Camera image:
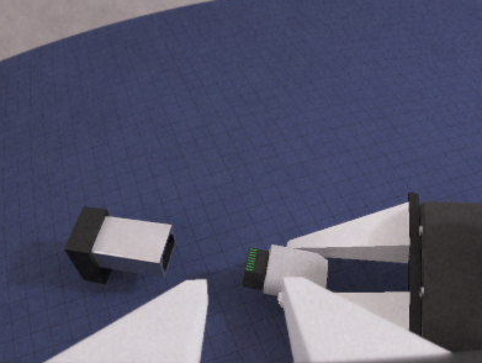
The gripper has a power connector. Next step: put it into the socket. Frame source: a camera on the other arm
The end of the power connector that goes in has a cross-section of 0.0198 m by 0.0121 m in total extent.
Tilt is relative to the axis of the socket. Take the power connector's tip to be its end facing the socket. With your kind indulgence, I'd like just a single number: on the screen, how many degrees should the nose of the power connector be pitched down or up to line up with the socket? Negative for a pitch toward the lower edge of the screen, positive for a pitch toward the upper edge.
-1.9°
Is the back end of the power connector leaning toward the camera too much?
No
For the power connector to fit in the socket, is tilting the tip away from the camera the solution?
Yes
